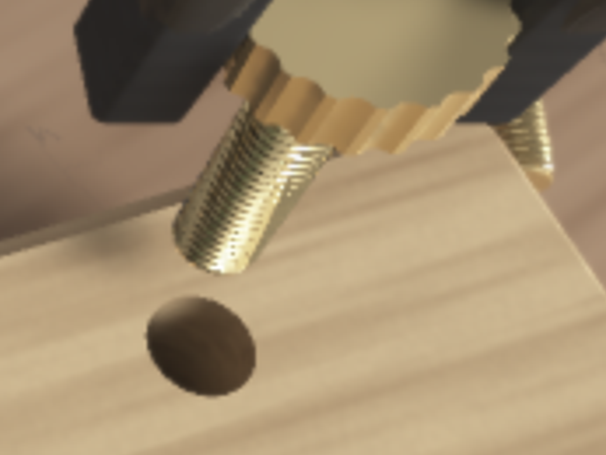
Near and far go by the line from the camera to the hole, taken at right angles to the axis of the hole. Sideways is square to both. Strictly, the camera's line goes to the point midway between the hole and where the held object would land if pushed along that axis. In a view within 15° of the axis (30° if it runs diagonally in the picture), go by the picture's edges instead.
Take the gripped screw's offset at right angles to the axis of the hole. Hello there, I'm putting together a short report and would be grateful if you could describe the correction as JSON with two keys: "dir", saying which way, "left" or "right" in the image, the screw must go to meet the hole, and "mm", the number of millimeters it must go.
{"dir": "right", "mm": 4.2}
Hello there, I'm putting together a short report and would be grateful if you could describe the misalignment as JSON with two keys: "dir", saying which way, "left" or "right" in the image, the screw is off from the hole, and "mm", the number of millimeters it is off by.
{"dir": "left", "mm": 4.2}
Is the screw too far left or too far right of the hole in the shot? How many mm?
Left, 4.2 mm
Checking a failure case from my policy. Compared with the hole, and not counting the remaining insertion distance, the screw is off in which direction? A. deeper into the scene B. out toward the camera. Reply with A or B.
A
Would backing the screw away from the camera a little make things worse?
Yes
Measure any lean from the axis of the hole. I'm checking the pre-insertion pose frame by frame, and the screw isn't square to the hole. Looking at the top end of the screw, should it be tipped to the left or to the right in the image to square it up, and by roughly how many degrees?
To the right, about 4.4°
